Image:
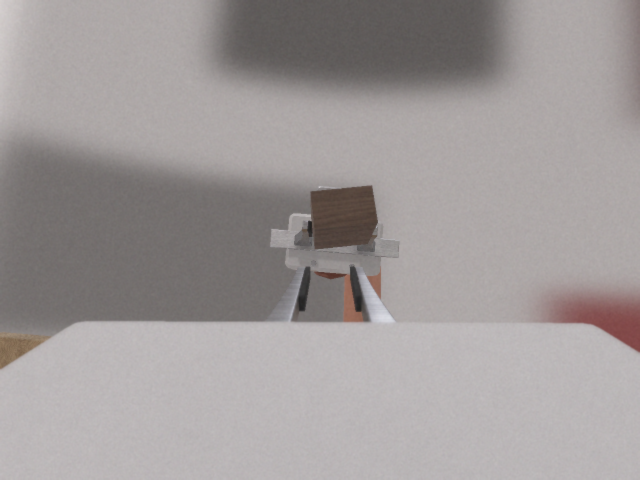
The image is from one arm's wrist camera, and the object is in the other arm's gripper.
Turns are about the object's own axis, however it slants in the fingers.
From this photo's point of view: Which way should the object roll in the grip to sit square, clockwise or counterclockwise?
Clockwise
